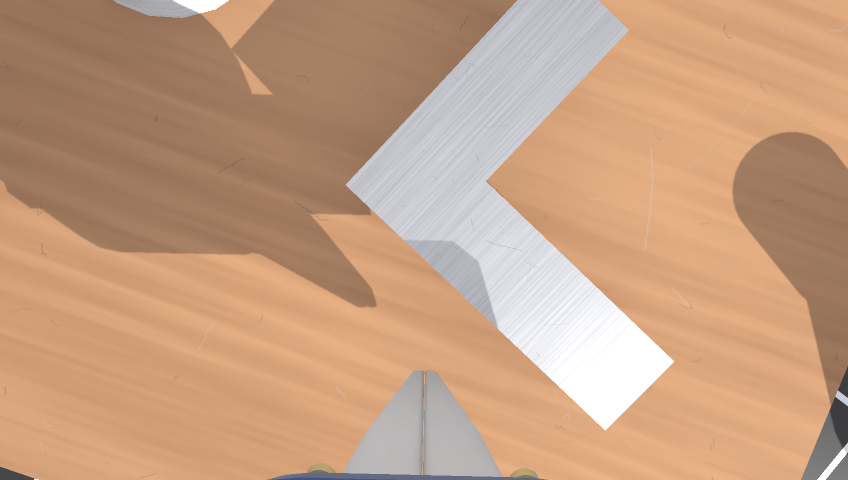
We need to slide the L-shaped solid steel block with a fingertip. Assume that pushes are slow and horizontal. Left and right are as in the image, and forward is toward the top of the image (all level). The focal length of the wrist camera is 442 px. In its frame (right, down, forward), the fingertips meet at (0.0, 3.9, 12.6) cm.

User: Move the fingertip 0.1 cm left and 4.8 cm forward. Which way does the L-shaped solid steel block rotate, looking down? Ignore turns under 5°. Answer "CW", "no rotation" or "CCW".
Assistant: CW

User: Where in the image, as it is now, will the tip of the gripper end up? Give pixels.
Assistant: (420, 208)
